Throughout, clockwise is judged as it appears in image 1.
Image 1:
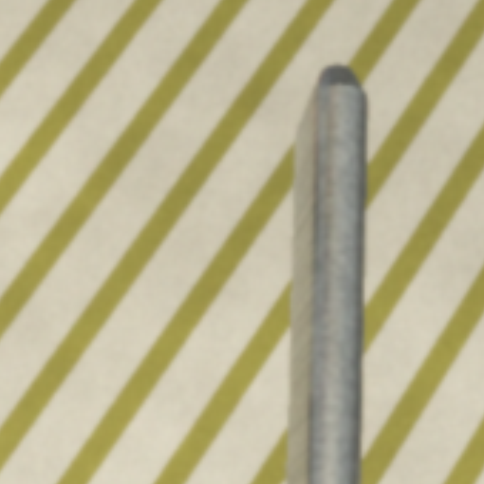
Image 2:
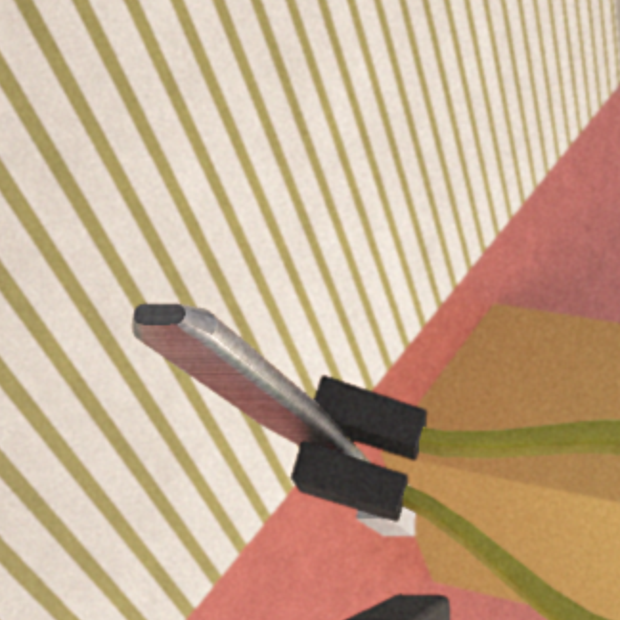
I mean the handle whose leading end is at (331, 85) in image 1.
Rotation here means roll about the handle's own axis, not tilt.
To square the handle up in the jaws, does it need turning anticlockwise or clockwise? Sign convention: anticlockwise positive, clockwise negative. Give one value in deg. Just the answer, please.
14
